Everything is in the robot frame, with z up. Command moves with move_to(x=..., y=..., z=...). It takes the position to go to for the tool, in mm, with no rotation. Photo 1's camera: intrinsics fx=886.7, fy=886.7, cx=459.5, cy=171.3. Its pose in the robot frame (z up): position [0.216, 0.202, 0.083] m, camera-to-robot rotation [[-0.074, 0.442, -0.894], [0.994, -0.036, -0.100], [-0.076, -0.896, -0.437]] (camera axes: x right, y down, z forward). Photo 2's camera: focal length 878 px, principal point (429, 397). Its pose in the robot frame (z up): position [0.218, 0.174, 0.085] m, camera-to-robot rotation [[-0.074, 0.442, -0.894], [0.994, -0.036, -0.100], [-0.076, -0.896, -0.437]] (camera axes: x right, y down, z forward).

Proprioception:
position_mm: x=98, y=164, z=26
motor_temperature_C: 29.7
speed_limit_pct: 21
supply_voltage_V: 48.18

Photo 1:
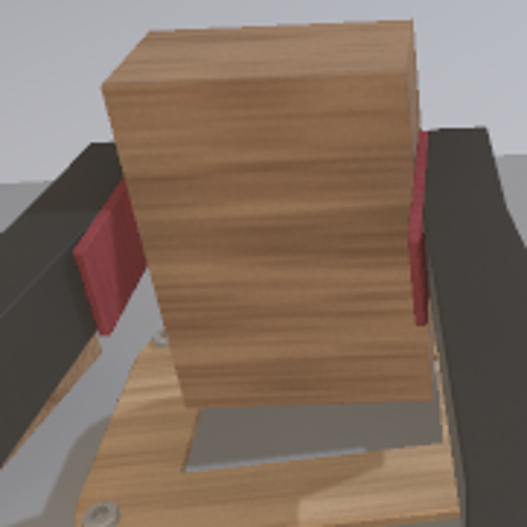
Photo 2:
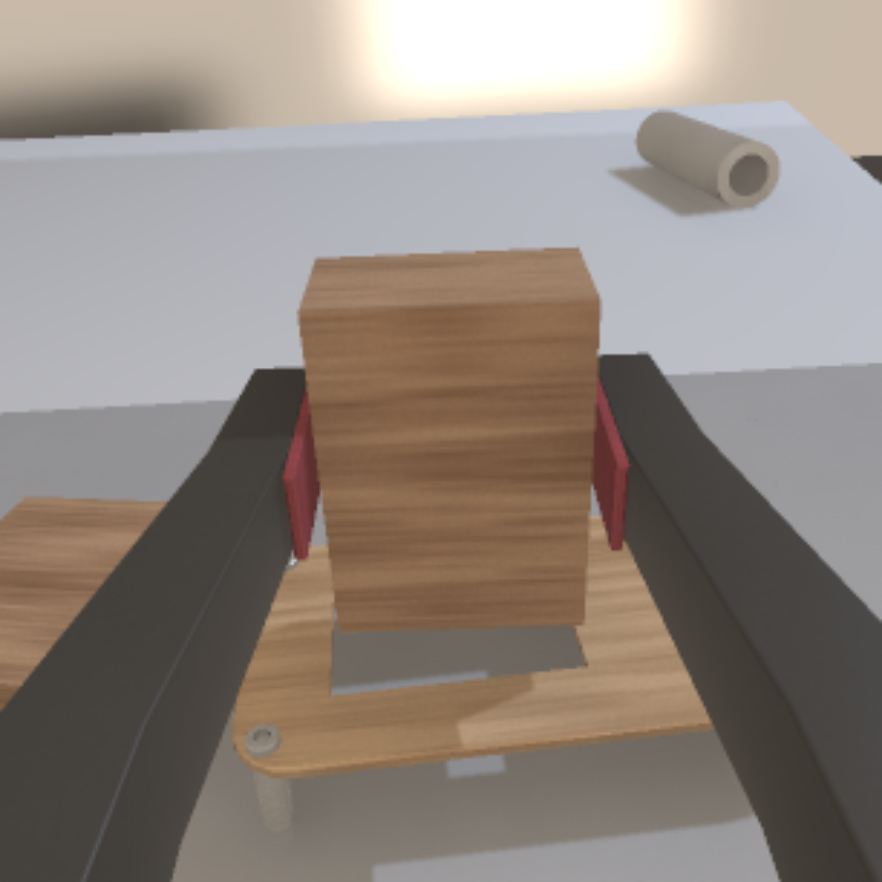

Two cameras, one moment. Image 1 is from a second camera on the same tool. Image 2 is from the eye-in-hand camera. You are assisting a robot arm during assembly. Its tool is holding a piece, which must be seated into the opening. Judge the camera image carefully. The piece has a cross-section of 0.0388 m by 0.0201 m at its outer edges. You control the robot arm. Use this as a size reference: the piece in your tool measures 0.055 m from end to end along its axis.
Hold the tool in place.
move_to(x=98, y=164, z=26)

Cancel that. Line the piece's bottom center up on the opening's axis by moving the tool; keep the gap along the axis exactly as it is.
move_to(x=97, y=162, z=26)
